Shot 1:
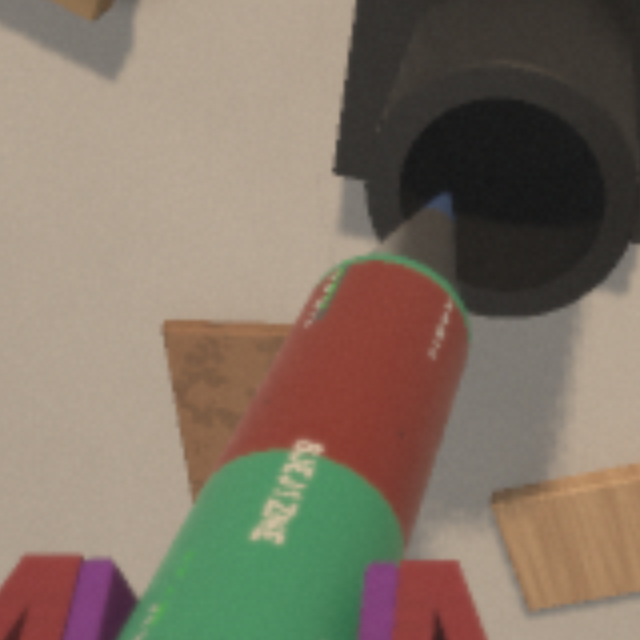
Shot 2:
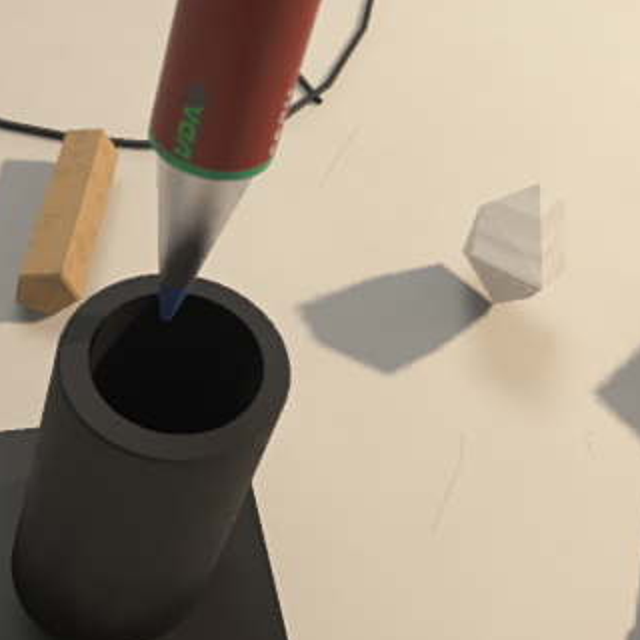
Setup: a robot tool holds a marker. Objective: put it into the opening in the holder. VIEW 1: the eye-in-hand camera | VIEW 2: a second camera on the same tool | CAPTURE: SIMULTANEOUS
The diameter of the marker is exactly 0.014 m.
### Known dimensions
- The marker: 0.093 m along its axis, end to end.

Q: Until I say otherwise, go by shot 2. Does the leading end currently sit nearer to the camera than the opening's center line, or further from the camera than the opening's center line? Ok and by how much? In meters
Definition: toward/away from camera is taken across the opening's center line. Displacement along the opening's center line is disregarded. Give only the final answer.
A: Further, 0.0049 m
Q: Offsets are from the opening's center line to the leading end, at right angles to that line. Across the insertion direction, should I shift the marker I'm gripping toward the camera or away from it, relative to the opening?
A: I should shift it toward the camera.
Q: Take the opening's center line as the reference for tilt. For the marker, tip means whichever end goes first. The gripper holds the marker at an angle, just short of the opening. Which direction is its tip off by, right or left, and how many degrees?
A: Right, 2 degrees
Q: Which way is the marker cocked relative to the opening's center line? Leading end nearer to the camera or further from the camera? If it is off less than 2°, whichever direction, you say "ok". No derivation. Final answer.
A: Nearer
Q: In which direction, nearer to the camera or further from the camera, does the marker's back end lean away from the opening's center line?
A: Further
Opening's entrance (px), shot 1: (502, 199)
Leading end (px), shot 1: (445, 199)
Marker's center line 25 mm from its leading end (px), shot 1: (395, 314)
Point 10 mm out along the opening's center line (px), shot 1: (495, 242)
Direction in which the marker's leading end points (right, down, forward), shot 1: [0.08, -0.57, 0.81]
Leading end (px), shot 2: (165, 316)
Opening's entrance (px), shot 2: (178, 359)
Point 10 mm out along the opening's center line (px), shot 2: (196, 305)
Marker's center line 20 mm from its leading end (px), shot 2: (198, 195)
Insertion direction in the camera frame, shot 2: [-0.35, 0.76, 0.54]
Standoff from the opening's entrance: 0.0011 m
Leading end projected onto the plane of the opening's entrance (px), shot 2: (164, 322)
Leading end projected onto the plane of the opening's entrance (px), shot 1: (446, 195)
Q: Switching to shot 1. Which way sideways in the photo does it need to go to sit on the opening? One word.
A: right
